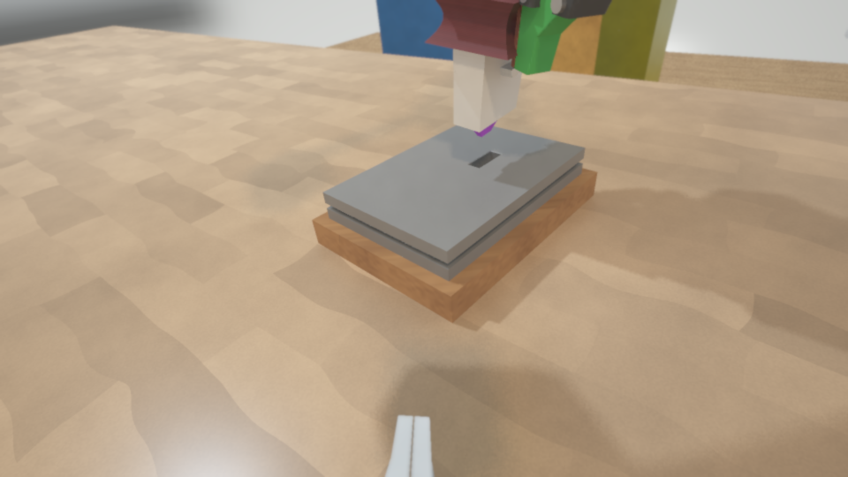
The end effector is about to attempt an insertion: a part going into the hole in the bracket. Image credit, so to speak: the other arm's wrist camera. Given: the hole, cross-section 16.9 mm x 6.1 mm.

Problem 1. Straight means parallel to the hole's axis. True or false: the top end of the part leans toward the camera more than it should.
True
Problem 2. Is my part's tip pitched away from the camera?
Yes.
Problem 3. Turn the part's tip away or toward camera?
toward
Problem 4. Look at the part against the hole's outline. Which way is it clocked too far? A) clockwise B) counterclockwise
B
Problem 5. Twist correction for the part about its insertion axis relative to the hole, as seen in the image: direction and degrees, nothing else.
clockwise 5°
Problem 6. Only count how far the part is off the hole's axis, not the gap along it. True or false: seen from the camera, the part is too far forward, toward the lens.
True
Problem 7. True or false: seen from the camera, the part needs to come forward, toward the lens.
False
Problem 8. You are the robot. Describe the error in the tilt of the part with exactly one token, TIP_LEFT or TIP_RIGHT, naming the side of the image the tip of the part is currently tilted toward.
TIP_LEFT
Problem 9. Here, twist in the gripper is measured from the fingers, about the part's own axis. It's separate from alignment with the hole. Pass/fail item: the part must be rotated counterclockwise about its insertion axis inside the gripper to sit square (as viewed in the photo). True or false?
False
